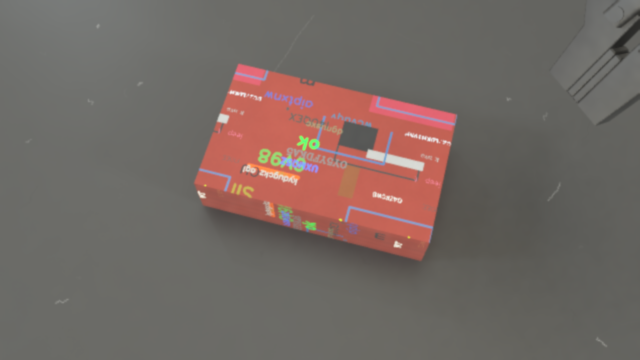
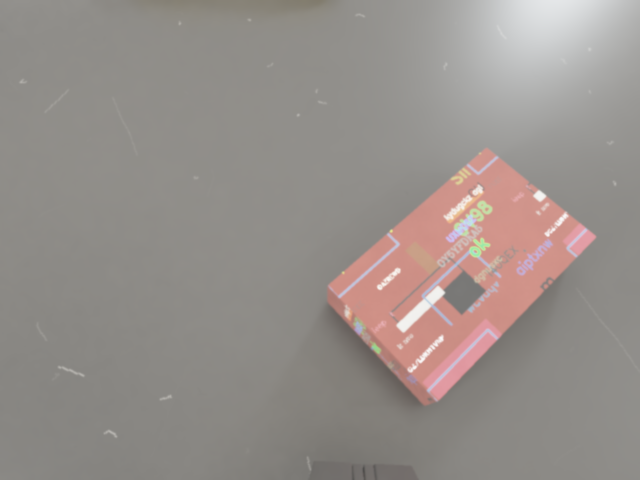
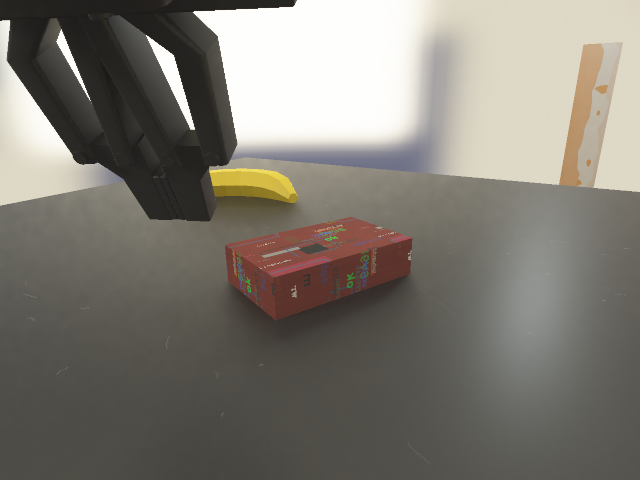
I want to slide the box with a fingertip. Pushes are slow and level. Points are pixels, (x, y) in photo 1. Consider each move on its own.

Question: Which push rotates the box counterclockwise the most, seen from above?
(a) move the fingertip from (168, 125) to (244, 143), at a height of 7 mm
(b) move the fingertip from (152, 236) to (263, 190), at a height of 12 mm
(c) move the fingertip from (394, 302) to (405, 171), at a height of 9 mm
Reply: (c)

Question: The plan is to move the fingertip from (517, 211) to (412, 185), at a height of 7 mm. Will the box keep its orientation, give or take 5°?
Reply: Yes.
